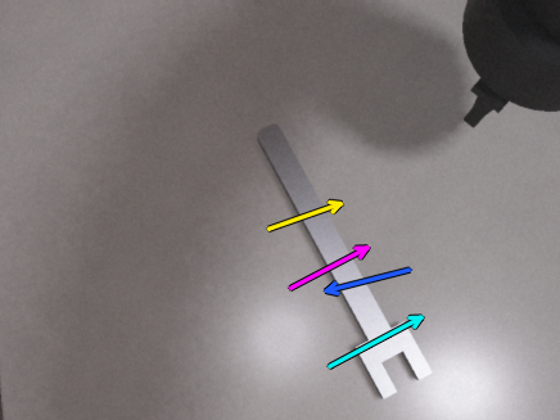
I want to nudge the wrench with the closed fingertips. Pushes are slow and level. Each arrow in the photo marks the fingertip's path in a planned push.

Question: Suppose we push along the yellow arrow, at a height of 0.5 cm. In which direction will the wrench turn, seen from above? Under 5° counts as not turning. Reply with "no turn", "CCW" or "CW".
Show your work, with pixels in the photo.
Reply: The push goes from (269, 228) to (340, 203).
In the photo, it goes mostly right.
The center of mass is at (341, 266).
The push's line passes above the center of mass.
Pushing right, above the center of mass, turns it clockwise.
Answer: CW
